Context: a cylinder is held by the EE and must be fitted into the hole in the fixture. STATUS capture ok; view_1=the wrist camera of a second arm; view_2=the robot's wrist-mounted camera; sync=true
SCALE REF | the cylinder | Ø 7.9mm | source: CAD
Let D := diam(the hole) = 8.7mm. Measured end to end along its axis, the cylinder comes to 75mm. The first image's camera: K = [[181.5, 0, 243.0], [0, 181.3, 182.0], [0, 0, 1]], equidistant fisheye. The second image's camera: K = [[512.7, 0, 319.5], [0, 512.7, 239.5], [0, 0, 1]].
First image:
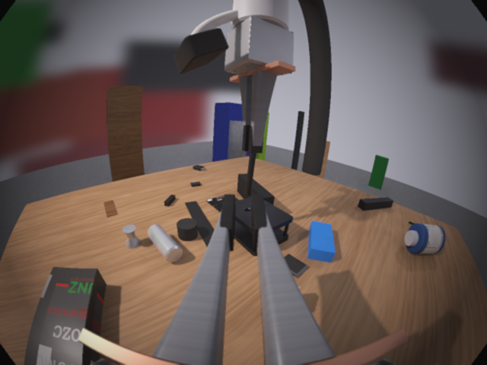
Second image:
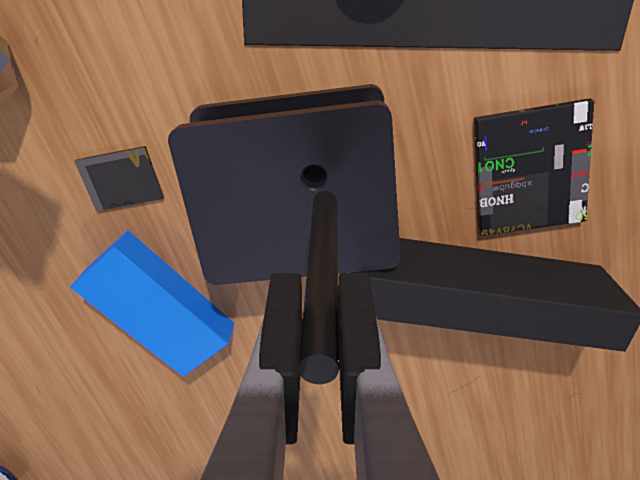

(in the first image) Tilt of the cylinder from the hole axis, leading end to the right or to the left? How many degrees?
left, 2 degrees

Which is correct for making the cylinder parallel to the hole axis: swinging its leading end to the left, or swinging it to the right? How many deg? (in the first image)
right, 2 degrees
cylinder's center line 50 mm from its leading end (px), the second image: (321, 293)
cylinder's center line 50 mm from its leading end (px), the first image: (252, 157)
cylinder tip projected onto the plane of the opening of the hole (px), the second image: (326, 179)
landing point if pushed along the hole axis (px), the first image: (246, 208)
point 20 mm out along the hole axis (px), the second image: (312, 199)
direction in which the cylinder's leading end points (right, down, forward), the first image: [-0.12, 0.94, 0.33]
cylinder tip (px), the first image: (247, 194)
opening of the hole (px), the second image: (314, 177)

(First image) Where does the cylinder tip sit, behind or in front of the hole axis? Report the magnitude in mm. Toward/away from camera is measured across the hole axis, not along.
behind, 3.9 mm

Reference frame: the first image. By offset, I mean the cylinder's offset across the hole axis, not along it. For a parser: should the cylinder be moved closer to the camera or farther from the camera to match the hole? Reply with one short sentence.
It should be moved closer to the camera.
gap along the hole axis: 20.8 mm
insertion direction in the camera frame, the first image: [-0.07, 0.93, 0.35]
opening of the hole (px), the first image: (247, 209)

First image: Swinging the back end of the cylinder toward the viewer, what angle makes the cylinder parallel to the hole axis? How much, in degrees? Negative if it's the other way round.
1
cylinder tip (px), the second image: (325, 202)

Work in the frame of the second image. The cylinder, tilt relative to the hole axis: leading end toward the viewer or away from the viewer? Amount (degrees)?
toward, 3 degrees

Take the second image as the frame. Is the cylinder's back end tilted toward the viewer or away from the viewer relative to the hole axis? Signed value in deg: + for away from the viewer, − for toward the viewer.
3

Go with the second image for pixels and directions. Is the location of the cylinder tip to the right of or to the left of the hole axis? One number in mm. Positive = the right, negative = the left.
4.3
